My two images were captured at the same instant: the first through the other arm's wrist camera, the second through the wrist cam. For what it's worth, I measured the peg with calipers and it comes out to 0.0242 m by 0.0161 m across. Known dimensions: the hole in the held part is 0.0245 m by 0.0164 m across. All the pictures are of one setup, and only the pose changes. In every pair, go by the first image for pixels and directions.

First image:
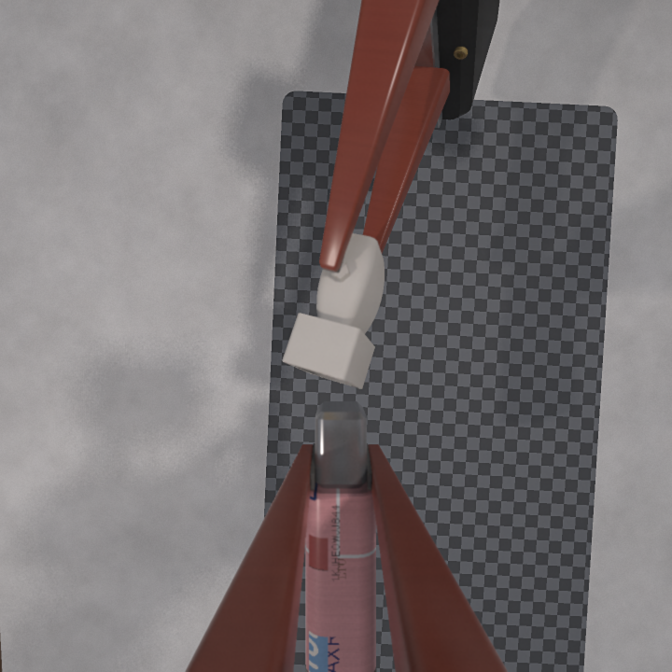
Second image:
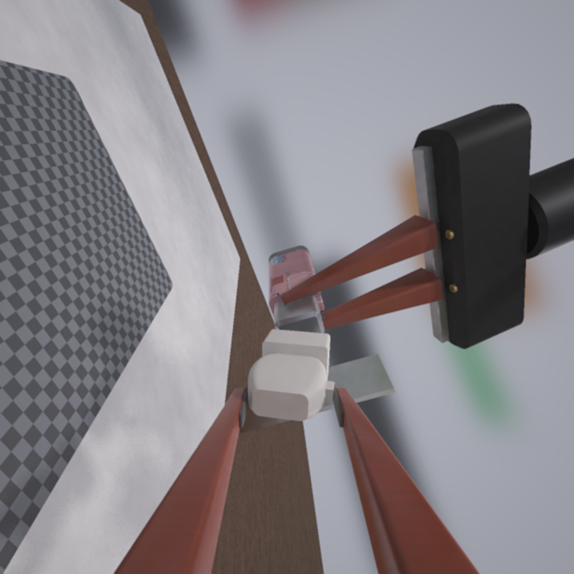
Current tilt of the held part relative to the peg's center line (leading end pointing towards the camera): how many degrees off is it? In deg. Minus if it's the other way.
+9
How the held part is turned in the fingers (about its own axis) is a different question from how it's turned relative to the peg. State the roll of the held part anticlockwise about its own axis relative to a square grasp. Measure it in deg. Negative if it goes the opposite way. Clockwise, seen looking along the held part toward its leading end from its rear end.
-1
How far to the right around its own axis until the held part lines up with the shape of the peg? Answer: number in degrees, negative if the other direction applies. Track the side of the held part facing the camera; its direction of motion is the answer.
+17
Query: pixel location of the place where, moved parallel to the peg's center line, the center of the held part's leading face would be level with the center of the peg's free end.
(324, 404)

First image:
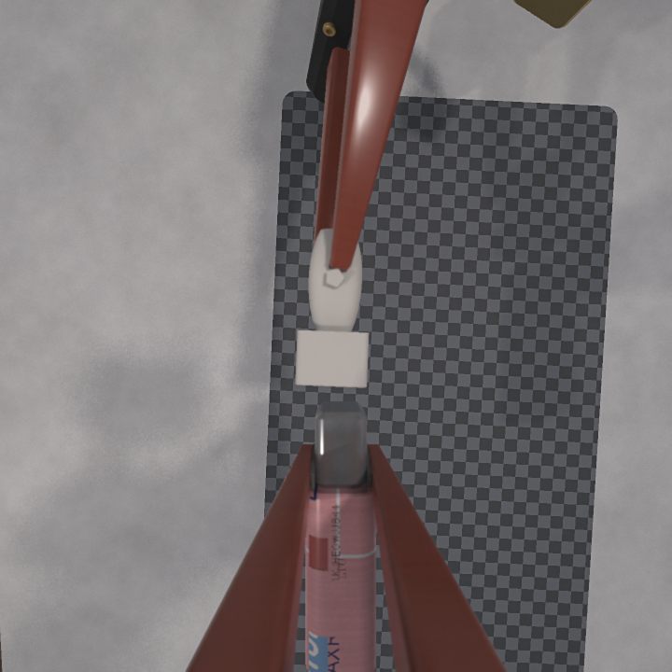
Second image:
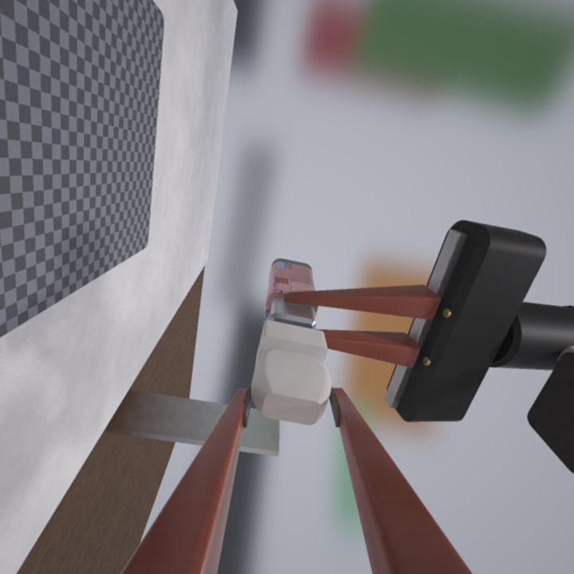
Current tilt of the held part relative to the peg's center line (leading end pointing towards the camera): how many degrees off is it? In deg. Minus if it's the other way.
0
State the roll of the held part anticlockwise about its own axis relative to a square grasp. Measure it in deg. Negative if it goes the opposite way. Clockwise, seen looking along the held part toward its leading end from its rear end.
-13
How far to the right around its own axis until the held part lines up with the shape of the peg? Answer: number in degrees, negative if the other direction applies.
+1
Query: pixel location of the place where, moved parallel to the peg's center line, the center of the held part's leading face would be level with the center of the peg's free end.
(332, 406)

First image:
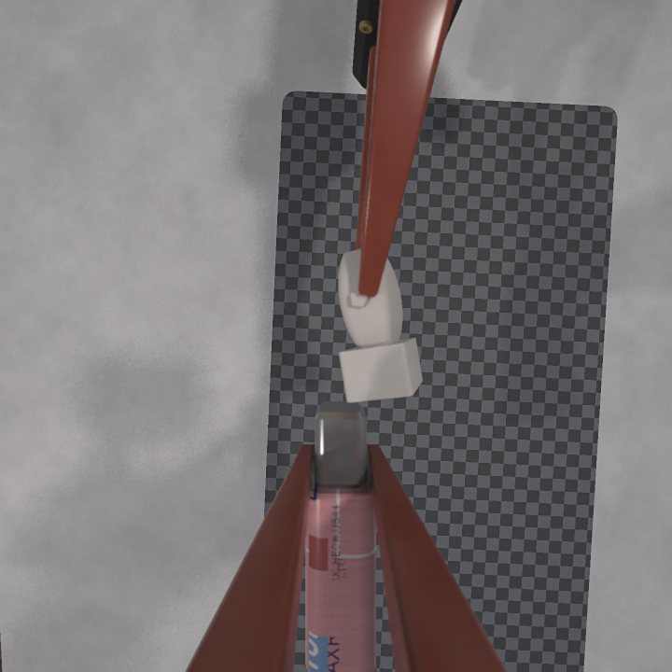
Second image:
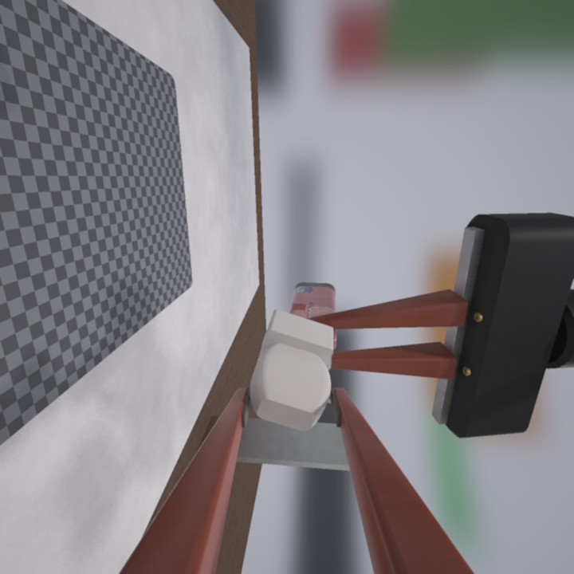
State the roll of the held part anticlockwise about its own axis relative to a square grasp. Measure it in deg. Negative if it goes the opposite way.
-17
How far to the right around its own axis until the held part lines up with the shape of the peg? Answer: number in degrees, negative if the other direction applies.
+18
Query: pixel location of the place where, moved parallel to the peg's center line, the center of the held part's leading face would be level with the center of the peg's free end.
(387, 403)

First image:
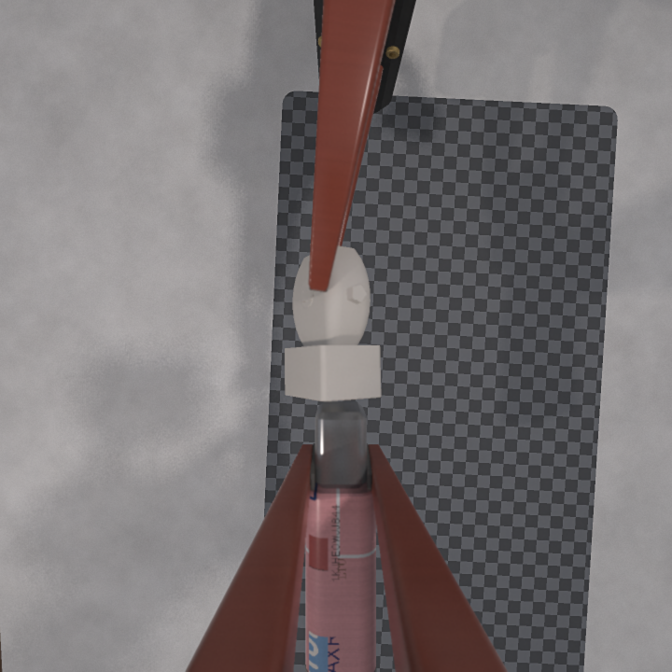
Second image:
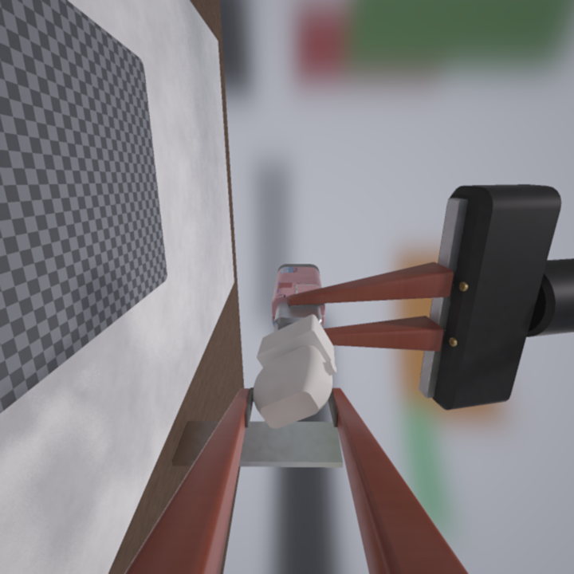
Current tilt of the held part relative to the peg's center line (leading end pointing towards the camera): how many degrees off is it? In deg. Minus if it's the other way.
+4
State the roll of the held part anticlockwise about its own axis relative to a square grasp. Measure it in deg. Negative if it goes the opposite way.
+30
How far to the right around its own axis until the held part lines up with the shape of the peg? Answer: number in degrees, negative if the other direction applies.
-30
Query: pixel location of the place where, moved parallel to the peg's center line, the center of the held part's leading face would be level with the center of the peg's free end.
(330, 406)
